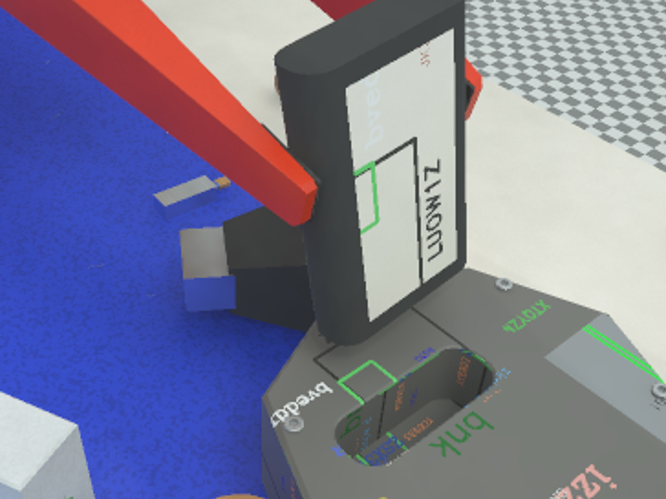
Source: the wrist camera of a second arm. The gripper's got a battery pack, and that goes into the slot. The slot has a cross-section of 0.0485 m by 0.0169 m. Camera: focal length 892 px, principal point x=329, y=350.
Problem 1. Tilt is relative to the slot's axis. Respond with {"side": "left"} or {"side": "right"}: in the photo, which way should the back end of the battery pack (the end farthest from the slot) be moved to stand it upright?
{"side": "right"}
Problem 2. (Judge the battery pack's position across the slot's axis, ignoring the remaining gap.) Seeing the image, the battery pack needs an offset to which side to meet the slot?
The right
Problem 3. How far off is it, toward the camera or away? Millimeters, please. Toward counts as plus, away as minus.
-25.7 mm
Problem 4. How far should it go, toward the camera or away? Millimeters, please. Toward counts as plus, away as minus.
+25.7 mm
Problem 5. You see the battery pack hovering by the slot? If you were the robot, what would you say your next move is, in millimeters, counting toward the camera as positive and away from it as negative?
+25.7 mm
